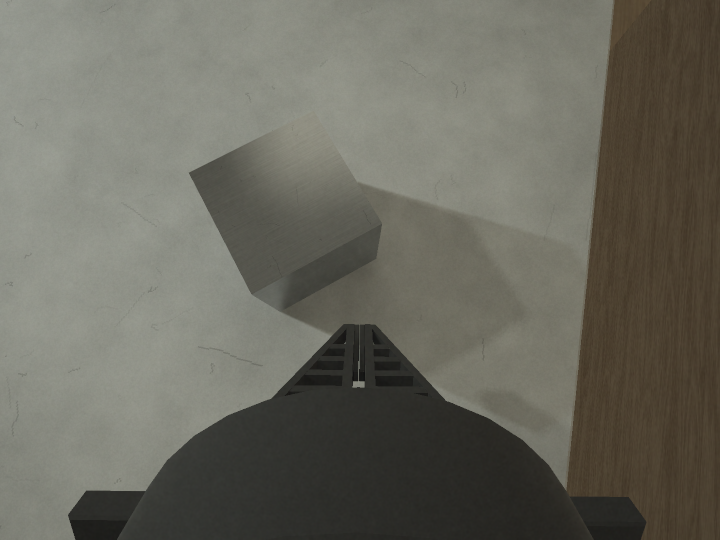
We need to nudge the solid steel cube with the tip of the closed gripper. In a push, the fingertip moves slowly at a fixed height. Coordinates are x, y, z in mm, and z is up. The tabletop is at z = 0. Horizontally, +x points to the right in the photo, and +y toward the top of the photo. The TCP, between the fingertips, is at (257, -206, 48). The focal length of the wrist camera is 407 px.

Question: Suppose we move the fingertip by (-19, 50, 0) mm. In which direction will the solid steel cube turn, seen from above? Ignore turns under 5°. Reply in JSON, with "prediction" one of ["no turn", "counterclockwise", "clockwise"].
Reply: {"prediction": "counterclockwise"}

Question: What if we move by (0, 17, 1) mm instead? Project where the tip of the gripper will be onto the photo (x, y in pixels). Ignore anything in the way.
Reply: (359, 286)

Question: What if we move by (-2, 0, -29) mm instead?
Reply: (355, 333)
